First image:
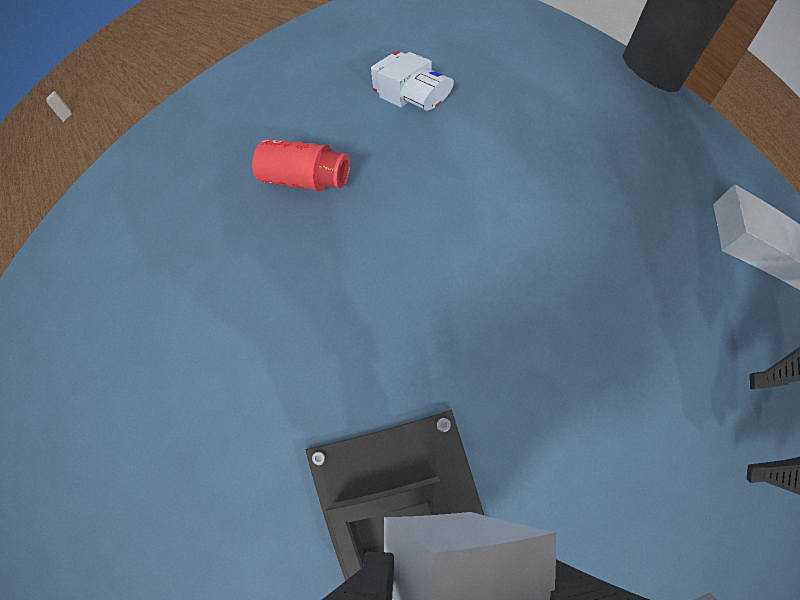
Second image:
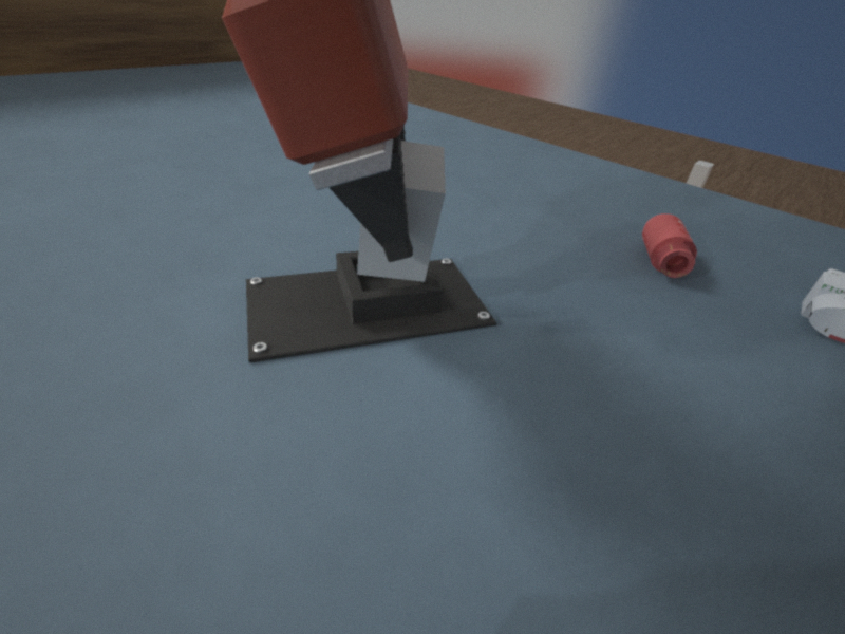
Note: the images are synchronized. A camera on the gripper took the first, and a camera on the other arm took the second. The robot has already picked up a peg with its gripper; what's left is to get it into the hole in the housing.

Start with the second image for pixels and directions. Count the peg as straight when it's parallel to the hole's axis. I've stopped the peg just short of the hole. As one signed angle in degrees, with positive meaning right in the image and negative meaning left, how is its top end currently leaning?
4.1°
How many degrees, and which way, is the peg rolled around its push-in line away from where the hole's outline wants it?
16.8° clockwise.
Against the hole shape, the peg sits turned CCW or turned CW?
CW
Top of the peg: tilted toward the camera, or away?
Toward
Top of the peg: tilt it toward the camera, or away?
Away
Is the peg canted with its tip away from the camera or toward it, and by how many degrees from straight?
Tip away from the camera, 15.3°
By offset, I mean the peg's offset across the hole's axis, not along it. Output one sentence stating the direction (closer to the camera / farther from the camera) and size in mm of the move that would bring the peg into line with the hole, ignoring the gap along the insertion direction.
Move it 10.9 mm farther from the camera.
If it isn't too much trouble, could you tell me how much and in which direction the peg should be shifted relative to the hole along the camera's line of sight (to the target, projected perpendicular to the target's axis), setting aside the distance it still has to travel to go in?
10.9 mm away from the camera
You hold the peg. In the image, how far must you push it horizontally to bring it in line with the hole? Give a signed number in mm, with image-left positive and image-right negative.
+2.5 mm
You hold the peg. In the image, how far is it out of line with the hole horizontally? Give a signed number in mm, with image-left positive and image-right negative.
-2.5 mm
